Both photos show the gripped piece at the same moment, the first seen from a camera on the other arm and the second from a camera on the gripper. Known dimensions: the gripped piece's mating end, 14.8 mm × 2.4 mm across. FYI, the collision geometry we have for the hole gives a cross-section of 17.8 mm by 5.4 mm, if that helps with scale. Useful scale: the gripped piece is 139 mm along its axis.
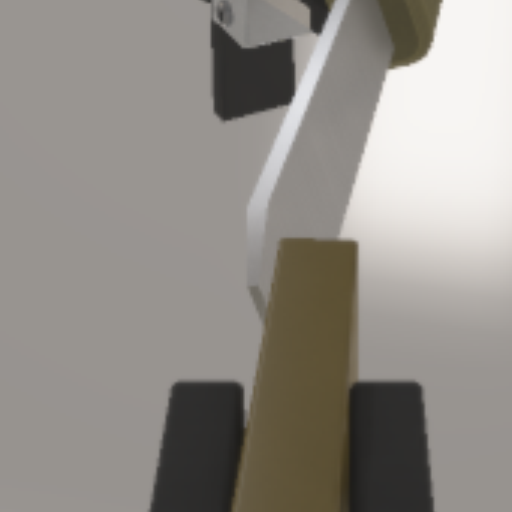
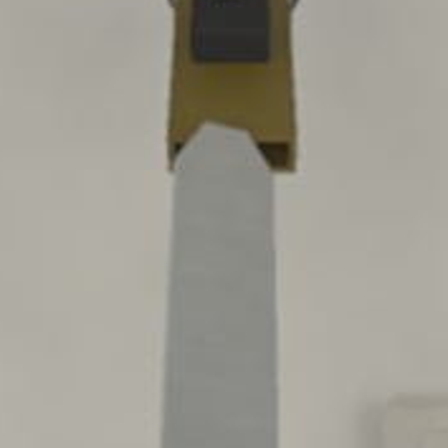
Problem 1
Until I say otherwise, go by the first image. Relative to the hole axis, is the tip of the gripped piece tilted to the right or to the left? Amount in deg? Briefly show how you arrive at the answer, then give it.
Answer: Tip at [263, 313]
50 mm back along its center line: [346, 79]
If it were straight, that would be at [305, 79]
The difference has a component of 40.5 px to the right
At about 7.24 px/mm, that's 40.5 / 7.24 = 5.6 mm
Its rear end leans asin(5.6 / 50) = 6° that way, so its tip points to the left
Answer: Left, 6°

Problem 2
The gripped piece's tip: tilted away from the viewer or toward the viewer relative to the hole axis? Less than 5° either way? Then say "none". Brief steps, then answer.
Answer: Tip at [263, 313]
50 mm back along its center line: [346, 79]
If it were straight, that would be at [305, 79]
The difference has a component of 7.3 px toward the viewer
At about 6.52 px/mm, that's 7.3 / 6.52 = 1.1 mm
Its rear end leans asin(1.1 / 50) = 1° that way, so its tip points away from the viewer
Answer: none

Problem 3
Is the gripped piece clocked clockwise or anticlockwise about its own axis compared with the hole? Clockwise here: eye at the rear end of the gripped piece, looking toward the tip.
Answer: Clockwise
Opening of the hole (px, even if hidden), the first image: [319, 326]
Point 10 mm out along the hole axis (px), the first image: [325, 265]
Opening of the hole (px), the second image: [232, 155]
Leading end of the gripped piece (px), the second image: [225, 129]
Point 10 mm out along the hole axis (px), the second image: [232, 200]
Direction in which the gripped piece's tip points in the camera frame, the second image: [-0.01, -0.82, 0.58]
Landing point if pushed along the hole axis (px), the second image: [225, 128]
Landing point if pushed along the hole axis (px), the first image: [263, 315]
